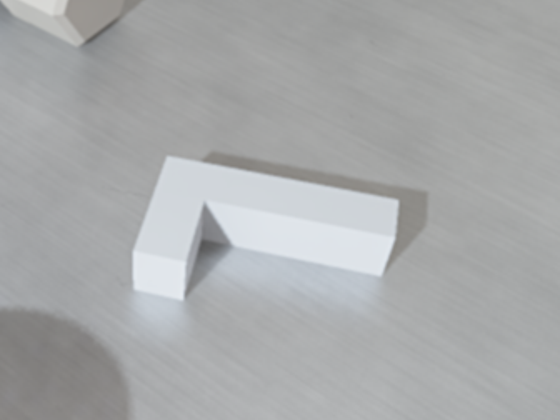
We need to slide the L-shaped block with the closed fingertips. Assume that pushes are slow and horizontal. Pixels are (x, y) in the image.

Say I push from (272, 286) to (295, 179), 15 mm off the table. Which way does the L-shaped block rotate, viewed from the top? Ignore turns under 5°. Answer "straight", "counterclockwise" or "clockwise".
counterclockwise

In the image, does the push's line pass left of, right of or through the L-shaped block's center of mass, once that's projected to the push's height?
Right of it

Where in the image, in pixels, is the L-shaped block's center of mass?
(246, 222)

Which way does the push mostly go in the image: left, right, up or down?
up
